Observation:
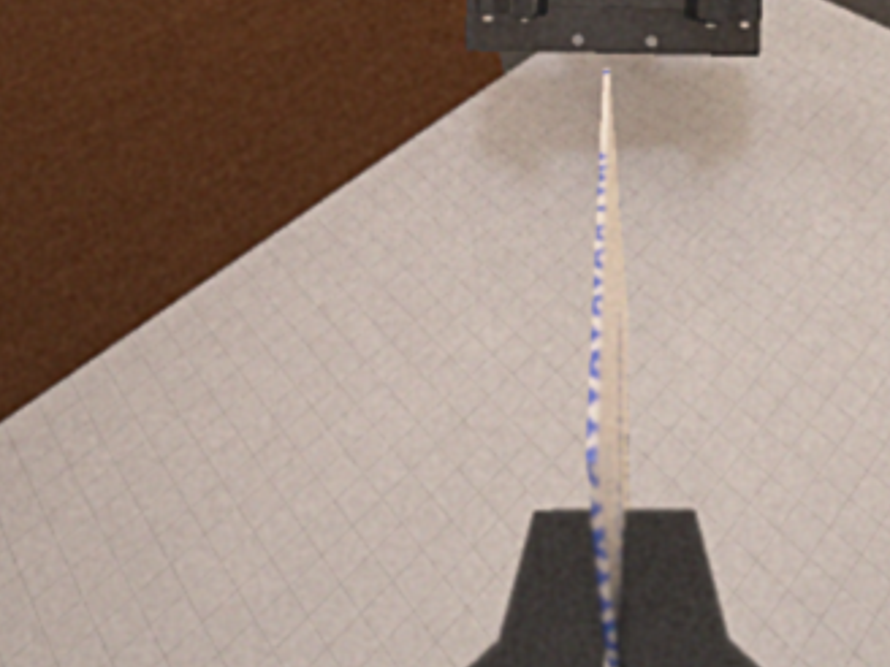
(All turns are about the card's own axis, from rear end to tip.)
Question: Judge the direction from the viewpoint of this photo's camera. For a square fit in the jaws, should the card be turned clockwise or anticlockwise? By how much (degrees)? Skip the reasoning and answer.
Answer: Clockwise, 4 degrees
